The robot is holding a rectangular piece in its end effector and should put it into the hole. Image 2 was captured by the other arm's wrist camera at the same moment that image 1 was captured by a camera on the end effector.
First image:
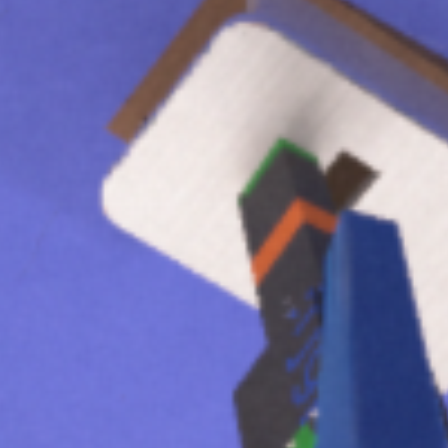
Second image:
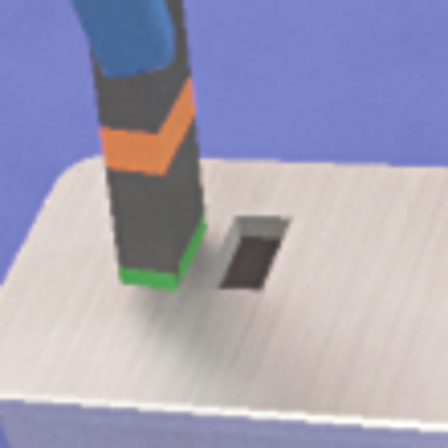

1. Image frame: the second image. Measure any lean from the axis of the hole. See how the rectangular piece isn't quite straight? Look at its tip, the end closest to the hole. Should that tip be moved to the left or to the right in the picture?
Right
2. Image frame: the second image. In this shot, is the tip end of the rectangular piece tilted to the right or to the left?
It's tilted to the left.
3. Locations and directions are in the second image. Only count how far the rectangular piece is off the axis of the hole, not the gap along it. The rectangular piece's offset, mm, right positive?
-8.3 mm
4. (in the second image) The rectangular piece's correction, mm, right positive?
8.3 mm
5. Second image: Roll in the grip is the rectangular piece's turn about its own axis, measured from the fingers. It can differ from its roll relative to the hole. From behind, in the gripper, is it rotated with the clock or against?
with
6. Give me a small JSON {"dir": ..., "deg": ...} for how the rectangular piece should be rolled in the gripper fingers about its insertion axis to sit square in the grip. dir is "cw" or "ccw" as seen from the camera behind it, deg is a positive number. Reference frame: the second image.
{"dir": "ccw", "deg": 18}
